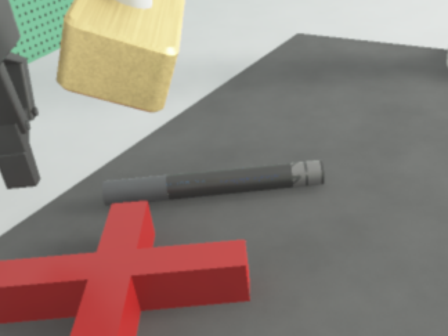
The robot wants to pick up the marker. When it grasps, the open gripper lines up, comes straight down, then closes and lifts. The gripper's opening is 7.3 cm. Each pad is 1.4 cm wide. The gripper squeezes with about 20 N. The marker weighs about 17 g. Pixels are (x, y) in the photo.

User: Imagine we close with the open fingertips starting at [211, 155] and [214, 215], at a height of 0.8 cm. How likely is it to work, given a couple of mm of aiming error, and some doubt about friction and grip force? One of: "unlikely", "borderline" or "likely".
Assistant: likely
